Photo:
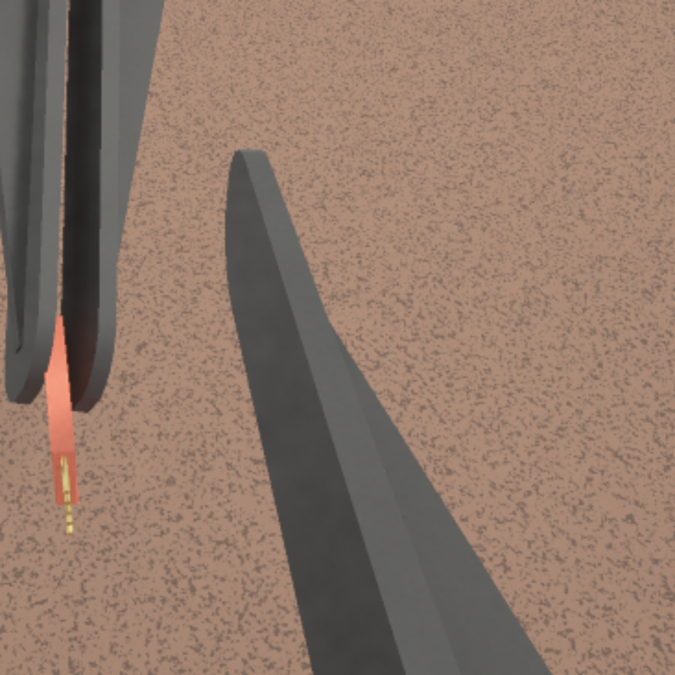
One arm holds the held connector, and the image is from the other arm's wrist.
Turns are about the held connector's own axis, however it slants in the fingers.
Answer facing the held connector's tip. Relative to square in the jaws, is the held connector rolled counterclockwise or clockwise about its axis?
Counterclockwise

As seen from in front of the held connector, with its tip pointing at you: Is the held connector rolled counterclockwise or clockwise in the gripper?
Counterclockwise
